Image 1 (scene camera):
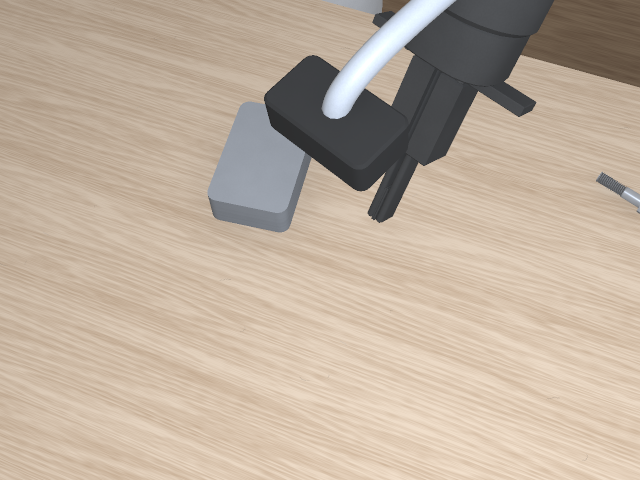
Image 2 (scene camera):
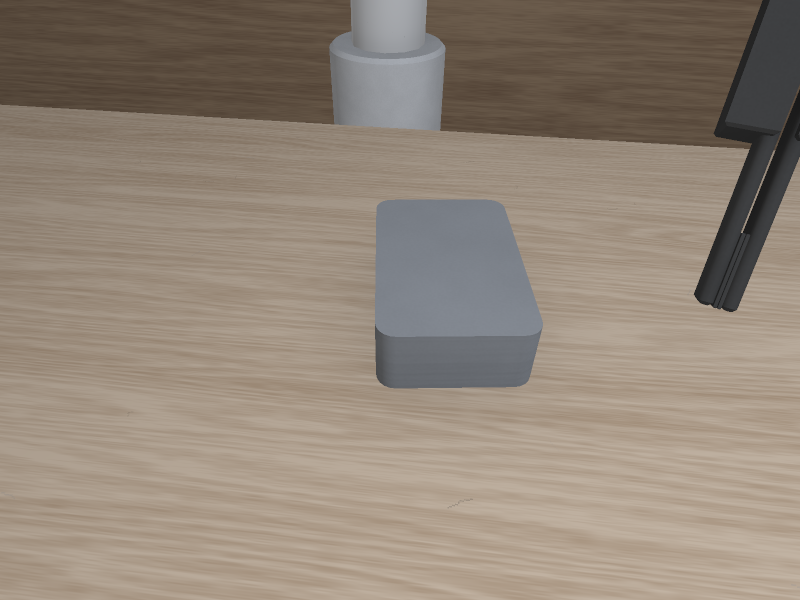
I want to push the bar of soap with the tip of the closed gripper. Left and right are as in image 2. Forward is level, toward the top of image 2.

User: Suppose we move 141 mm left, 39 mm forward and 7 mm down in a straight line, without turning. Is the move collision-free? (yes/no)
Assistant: no
